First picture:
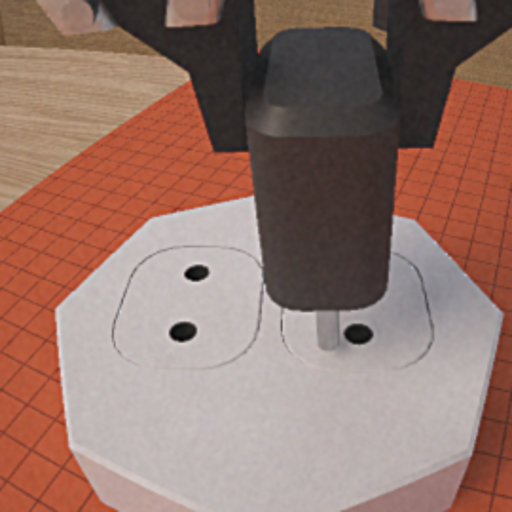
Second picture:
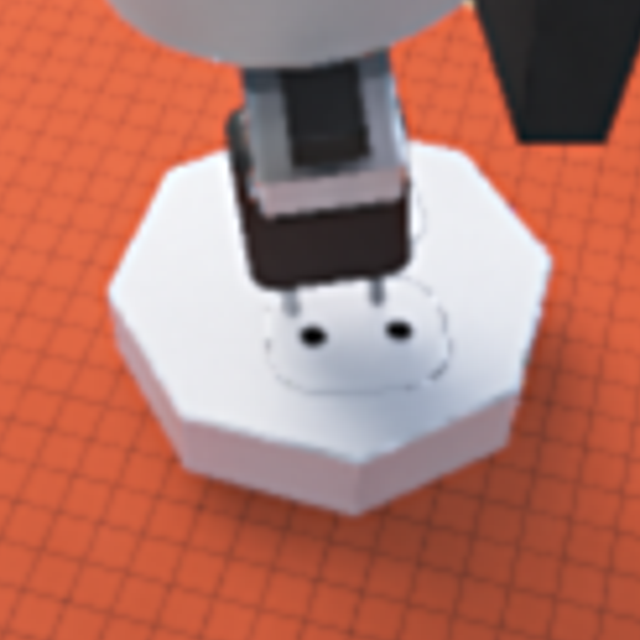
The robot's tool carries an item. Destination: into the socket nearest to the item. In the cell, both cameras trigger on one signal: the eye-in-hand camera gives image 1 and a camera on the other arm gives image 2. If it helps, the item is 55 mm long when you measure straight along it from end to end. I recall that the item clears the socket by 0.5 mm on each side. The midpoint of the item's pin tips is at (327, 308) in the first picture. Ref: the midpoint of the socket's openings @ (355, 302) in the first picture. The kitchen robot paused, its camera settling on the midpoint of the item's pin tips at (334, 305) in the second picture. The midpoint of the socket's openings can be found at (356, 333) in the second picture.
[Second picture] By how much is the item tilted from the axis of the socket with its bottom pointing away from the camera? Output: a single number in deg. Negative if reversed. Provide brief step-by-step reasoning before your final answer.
If it were straight, the item would be seen about 39° from end-on
It's seen about 41° from end-on
Its rear end leans 41 - 39 = 2° away from the camera, so its bottom points towards the camera
So: -2
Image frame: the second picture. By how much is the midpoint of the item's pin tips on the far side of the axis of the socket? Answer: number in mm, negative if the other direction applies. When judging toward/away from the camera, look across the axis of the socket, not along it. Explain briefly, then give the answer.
The second picture: bottom at (334, 305), socket at (356, 333)
The first picture: bottom at (327, 308), socket at (355, 302)
Let g be the gap along the axis, d the offset away from the second picture's camera, and s the offset to the right in the second picture
s ≈ -5.1 mm
In the second picture it looks 5.8 mm out along the axis: 0.61 g + 0.79 d + 0.01 s = 5.8
In the first picture it looks -5.8 mm across the axis (right is positive): -1.0 d + 0.05 s = -5.8
Solving: g = 2.4 mm, d = 5.5 mm
So: +5.5
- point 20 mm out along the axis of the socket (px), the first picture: (361, 227)
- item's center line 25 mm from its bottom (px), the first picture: (325, 214)
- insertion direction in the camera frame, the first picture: [-0.04, 0.81, 0.58]
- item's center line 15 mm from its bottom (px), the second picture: (329, 259)
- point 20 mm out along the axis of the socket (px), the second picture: (359, 274)
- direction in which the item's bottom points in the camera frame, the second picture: [0.10, 0.62, 0.78]
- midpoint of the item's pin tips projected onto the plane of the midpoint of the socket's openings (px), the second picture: (334, 312)
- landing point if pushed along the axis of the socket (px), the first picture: (327, 315)
